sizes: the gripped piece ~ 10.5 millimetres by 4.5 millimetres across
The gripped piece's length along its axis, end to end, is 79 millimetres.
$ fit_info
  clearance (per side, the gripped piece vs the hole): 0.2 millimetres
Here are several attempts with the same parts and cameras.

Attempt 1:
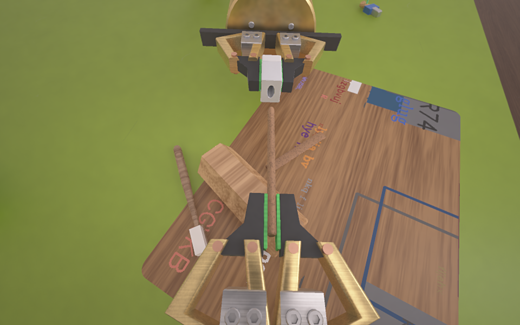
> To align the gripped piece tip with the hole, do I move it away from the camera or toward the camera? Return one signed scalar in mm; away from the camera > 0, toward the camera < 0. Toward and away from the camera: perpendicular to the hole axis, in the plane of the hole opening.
0
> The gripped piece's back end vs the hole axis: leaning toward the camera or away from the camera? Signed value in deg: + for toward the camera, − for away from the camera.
0
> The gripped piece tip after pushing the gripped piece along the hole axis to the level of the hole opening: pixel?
(270, 92)

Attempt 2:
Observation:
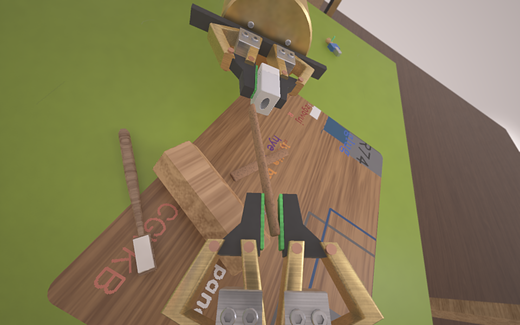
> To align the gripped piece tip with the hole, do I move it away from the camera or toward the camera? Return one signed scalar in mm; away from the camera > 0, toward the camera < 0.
3
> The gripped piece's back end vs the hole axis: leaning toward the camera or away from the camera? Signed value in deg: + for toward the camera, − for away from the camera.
-3
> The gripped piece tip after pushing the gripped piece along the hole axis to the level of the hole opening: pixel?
(252, 99)

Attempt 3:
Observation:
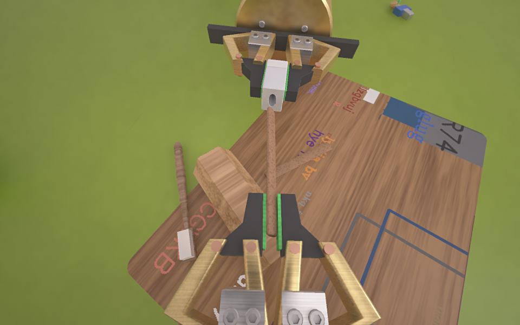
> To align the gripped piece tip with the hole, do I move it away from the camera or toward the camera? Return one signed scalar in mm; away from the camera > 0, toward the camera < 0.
-4
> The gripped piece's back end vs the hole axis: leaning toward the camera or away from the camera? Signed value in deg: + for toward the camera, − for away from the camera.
2
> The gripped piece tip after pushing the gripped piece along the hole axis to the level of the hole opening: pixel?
(271, 104)

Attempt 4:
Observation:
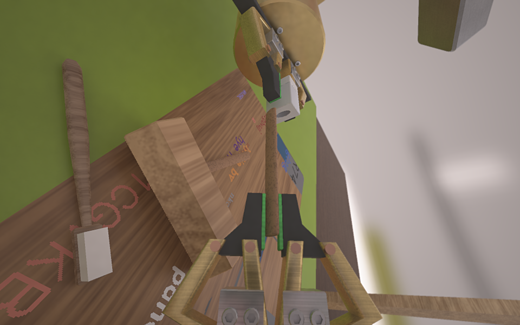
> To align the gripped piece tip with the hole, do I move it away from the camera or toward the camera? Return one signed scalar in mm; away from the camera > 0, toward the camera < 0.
7
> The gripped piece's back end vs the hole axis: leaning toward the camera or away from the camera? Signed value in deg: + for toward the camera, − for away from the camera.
0
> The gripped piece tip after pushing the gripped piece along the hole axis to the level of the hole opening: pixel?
(270, 107)

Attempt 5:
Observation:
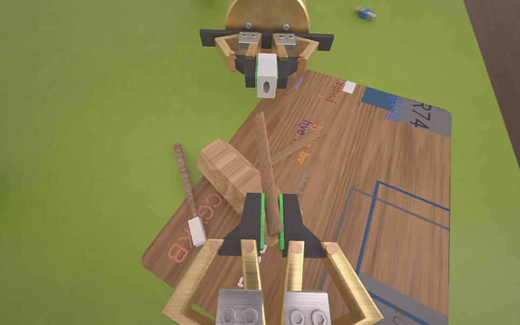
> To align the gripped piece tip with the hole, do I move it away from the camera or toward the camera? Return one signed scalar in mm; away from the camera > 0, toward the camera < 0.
-1
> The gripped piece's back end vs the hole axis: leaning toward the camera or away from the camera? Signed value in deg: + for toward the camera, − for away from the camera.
3
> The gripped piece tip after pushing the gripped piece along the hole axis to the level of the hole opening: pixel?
(259, 88)

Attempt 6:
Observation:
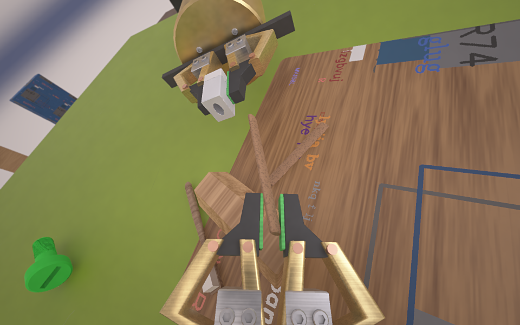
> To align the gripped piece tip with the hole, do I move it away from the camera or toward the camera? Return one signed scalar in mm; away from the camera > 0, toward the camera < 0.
-5
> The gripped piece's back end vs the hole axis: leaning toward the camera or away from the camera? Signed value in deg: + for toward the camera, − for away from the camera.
3
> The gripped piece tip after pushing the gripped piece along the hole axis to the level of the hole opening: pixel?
(252, 115)

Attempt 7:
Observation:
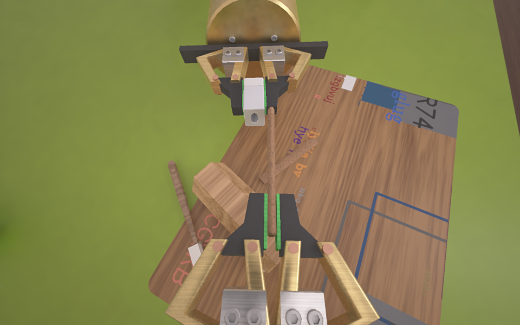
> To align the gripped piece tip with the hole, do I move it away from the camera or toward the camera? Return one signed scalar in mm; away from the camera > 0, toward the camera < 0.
8
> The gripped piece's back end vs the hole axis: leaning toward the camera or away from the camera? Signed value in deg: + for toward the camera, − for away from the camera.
6
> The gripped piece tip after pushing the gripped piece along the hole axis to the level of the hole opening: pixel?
(270, 110)

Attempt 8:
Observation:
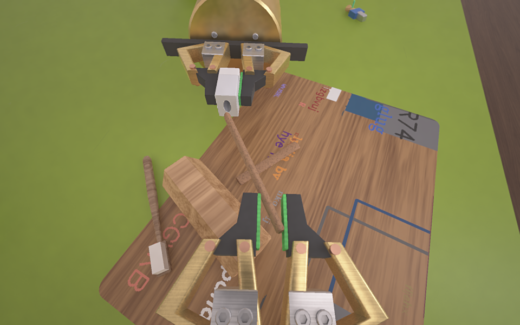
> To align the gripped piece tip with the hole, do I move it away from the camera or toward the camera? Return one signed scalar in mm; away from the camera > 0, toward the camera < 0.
2
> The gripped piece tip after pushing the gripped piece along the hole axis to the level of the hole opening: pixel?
(229, 105)
